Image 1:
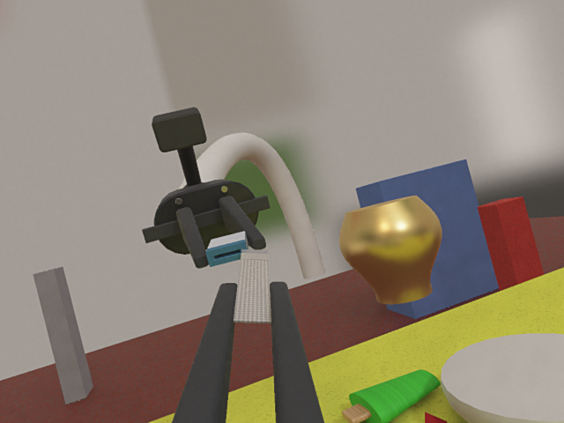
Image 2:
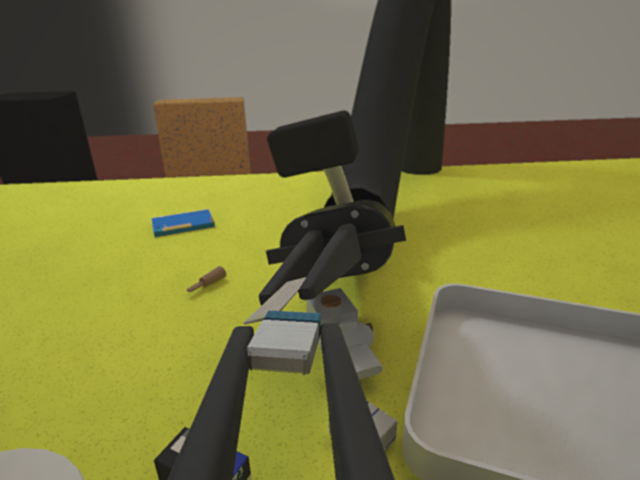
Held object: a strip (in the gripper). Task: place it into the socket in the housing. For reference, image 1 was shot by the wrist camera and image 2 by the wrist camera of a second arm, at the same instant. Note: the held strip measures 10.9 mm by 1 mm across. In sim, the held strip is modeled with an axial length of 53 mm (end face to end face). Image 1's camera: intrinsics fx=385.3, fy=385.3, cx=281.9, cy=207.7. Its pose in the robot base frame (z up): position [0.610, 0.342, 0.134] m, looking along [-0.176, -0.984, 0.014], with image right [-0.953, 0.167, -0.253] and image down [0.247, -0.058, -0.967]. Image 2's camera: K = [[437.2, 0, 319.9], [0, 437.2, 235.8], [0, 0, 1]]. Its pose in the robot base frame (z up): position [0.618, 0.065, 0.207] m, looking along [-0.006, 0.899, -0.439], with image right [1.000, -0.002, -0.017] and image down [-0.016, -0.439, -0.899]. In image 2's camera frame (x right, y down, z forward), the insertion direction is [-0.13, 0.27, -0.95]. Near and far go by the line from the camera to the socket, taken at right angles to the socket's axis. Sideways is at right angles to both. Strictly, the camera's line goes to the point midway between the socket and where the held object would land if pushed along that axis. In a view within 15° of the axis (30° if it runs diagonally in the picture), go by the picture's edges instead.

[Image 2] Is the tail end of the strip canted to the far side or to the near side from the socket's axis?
far side

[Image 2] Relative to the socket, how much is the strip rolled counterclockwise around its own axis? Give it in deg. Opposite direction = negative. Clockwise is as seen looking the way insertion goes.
-17.3

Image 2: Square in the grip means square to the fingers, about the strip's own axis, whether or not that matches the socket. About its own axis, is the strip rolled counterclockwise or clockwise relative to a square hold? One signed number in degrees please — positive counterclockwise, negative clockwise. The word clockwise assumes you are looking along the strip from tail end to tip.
-4.3

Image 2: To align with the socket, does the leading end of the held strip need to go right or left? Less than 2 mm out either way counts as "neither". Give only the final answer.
right

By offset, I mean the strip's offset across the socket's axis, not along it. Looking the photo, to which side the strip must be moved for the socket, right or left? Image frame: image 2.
Right

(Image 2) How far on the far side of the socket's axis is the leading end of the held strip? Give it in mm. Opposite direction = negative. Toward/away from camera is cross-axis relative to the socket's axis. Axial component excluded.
6

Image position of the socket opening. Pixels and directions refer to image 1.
(227, 254)

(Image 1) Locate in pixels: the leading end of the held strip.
(254, 250)

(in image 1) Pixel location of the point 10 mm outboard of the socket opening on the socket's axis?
(225, 261)

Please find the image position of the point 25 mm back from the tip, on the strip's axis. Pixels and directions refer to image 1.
(253, 277)

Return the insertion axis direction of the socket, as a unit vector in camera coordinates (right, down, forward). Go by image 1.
[-0.08, -0.15, 0.99]

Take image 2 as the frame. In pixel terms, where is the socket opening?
(294, 321)

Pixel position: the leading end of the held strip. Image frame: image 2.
(259, 320)

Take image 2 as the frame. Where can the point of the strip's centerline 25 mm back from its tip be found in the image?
(280, 298)

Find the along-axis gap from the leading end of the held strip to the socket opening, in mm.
2

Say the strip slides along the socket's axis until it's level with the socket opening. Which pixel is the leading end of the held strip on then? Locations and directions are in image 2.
(258, 322)

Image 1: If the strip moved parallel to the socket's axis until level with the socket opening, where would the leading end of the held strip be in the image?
(254, 249)

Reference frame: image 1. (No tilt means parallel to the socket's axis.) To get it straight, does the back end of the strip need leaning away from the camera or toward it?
Toward the camera

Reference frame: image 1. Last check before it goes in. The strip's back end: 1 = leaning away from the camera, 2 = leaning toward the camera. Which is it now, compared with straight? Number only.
1
